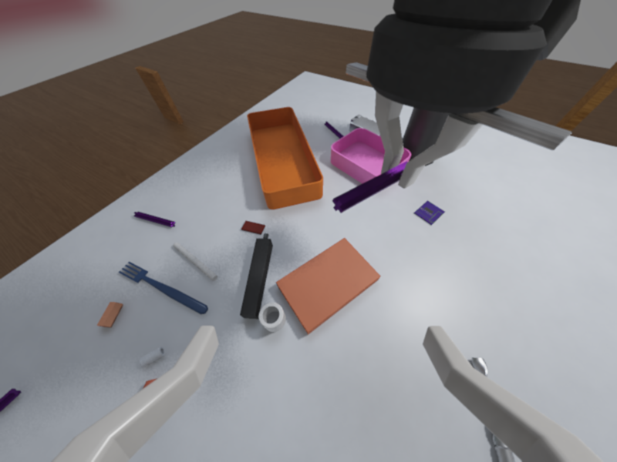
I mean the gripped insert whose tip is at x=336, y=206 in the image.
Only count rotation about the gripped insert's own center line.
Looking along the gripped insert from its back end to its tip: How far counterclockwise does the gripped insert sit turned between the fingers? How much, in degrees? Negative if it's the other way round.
+23

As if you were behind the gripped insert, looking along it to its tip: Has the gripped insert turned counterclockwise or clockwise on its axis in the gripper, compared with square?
Counterclockwise

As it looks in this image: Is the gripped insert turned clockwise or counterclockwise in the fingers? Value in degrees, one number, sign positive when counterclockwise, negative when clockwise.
-23

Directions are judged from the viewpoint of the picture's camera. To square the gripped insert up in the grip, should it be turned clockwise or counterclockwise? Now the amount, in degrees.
Counterclockwise, 23°
